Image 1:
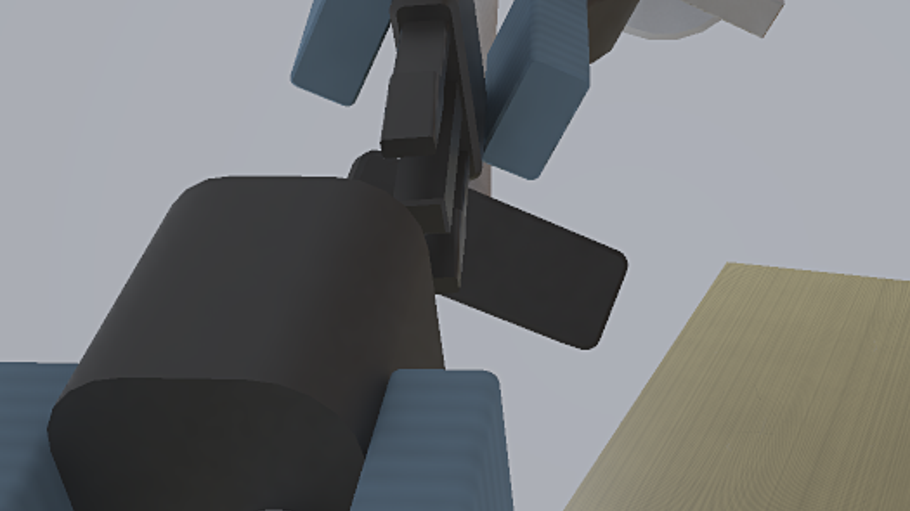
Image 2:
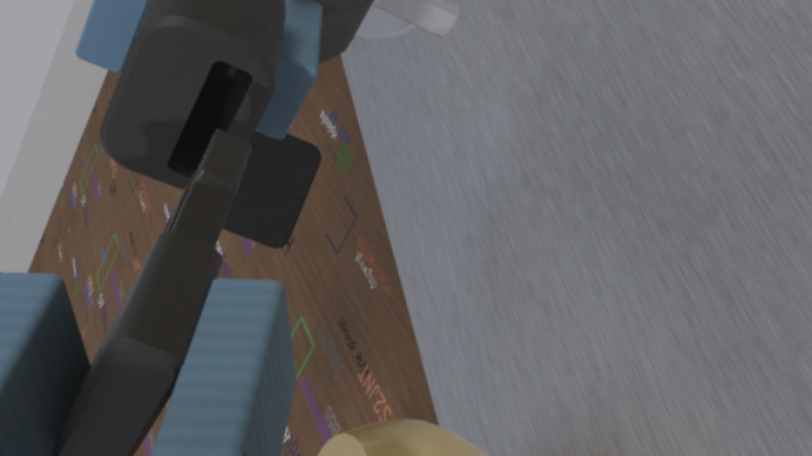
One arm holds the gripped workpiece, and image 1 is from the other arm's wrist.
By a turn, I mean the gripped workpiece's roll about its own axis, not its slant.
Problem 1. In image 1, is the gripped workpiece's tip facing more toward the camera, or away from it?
Toward

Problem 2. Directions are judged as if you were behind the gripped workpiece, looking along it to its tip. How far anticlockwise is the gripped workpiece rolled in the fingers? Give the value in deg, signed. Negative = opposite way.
-31

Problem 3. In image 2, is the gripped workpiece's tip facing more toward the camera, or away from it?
Away

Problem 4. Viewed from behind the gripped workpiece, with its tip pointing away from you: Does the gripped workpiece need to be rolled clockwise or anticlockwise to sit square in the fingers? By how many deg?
31° anticlockwise

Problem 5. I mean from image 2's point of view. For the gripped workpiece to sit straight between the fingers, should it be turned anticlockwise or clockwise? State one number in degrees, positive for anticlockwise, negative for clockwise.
31

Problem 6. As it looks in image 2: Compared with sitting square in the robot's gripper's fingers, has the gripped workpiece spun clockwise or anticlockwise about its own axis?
Clockwise
